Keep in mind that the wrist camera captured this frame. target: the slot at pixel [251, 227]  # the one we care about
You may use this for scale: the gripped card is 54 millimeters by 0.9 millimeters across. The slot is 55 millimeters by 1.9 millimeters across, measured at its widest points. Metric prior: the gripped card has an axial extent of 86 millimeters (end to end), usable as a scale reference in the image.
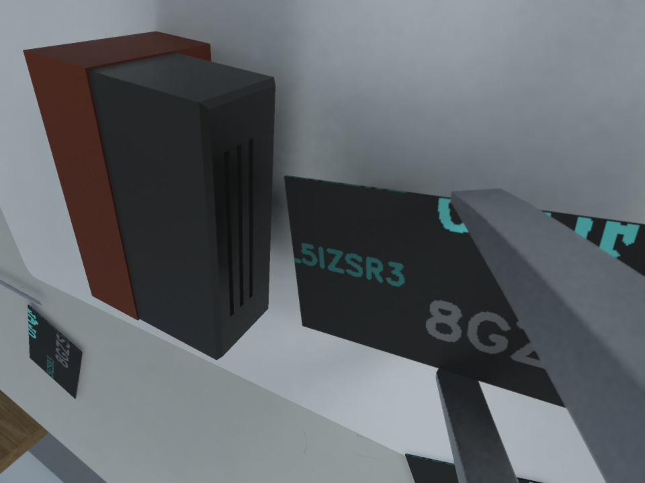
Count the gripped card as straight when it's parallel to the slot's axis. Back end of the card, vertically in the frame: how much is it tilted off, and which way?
8°, up
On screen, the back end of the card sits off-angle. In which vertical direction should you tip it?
Down
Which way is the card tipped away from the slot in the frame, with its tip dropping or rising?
dropping
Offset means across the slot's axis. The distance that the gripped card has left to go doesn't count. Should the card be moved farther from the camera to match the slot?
No
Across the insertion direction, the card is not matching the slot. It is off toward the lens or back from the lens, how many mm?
Back from the lens, 11 mm.
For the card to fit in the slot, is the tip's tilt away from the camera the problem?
Yes
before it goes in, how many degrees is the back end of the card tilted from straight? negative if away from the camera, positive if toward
+7°
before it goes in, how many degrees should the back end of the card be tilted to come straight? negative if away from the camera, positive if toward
-7°
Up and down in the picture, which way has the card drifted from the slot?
Down
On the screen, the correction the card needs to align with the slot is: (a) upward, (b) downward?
(a) upward
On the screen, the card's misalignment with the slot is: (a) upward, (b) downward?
(b) downward
